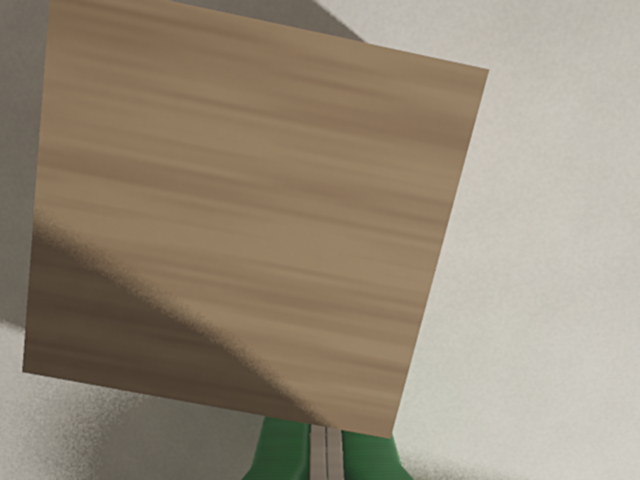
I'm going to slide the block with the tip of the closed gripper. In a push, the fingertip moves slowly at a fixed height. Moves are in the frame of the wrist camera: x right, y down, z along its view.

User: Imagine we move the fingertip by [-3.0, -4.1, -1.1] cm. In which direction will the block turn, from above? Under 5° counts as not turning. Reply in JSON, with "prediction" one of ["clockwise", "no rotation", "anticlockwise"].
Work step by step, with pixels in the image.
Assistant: The push goes from [325, 408] to [148, 182].
In the image, it goes mostly up.
The center of mass is at [263, 188]. Projected to the push's height, it's at [274, 168].
The push's line passes left of the center of mass.
Pushing up, left of the center of mass, turns it clockwise.
Answer: {"prediction": "clockwise"}
